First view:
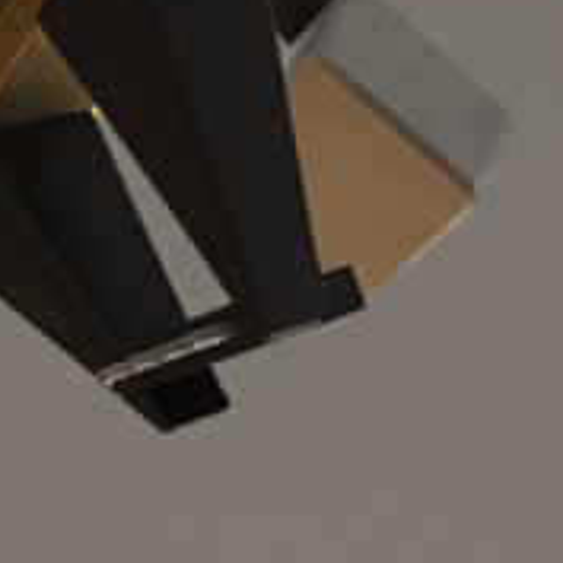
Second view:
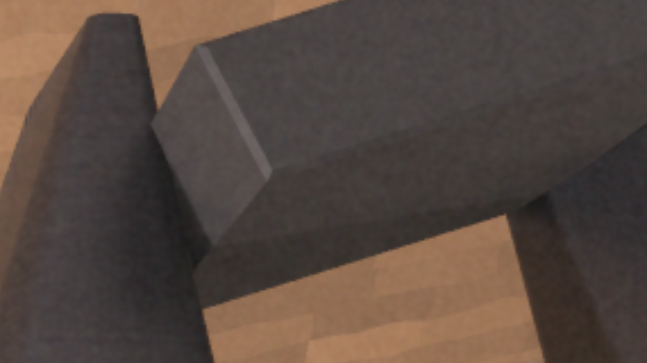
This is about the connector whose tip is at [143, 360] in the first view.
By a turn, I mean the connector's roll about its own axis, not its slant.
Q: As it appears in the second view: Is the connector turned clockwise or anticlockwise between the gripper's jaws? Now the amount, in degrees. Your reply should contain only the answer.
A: Anticlockwise, 17°
